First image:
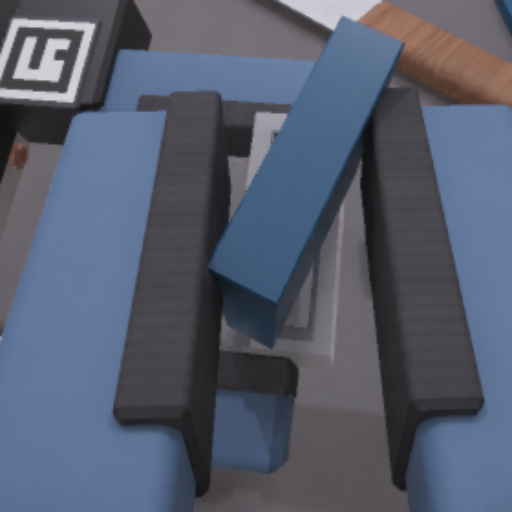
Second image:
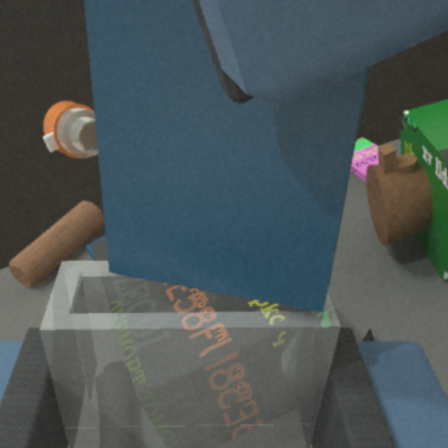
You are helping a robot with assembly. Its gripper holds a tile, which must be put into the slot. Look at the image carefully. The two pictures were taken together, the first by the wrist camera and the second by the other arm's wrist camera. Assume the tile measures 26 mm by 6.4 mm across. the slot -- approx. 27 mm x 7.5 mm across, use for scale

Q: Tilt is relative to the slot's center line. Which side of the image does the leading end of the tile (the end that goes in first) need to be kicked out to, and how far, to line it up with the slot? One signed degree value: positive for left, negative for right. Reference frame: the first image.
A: -6°

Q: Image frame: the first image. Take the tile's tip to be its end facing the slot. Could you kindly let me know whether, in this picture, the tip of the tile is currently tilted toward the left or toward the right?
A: The tip is tilted toward the left.

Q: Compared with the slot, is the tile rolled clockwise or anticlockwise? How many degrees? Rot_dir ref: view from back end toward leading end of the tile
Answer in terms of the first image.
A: Clockwise, 21 deg

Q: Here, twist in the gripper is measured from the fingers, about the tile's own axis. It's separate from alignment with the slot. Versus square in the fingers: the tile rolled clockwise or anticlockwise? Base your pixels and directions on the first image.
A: Clockwise

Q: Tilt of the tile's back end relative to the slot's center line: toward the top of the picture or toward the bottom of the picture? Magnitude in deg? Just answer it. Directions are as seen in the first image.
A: Down, 1 deg

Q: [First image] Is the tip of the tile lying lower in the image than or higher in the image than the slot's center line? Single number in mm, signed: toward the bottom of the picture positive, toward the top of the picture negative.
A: 3

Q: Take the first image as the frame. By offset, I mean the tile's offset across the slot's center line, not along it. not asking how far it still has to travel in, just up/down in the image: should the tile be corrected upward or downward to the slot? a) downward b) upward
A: b
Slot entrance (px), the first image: (289,223)
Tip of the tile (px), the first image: (295,247)
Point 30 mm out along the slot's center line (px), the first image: (268,145)
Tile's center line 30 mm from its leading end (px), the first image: (306,181)
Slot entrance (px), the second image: (189,290)
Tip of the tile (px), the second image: (217,279)
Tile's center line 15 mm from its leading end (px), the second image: (222,154)
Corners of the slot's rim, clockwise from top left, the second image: (82,274), (295,272), (307,309), (72,311)
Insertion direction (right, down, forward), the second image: [0.00, 0.77, 0.64]
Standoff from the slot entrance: 1 mm
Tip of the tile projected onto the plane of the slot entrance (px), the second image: (217,285)
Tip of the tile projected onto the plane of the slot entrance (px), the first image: (295,248)
